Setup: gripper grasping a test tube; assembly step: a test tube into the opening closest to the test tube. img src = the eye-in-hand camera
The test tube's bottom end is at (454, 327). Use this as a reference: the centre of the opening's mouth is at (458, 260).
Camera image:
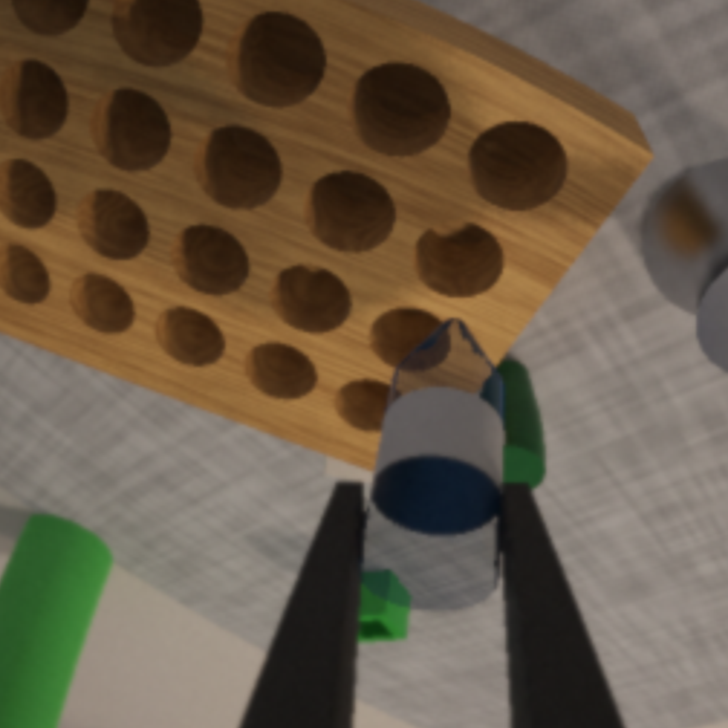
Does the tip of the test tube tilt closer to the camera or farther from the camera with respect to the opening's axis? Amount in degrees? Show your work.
If it were straight, the test tube would be seen about 38° from end-on
It's seen about 38° from end-on
Its back end leans 38 - 38 = 0°
=> 0°
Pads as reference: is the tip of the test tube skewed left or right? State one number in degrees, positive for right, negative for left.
5
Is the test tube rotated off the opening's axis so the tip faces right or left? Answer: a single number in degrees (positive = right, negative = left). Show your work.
Tip at (454, 327)
50 mm back along its center line: (428, 570)
If it were straight, that would be at (428, 570)
The difference has a component of 0.0 px left
At about 7.79 px/mm, that's 0.0 / 7.79 = 0.0 mm
Its back end leans asin(0.0 / 50) = 0° that way
=> 0
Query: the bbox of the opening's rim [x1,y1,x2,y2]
[412, 221, 504, 297]
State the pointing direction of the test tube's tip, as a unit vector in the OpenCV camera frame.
[0.07, -0.76, 0.64]
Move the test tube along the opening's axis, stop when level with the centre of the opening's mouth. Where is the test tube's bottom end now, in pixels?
(461, 259)
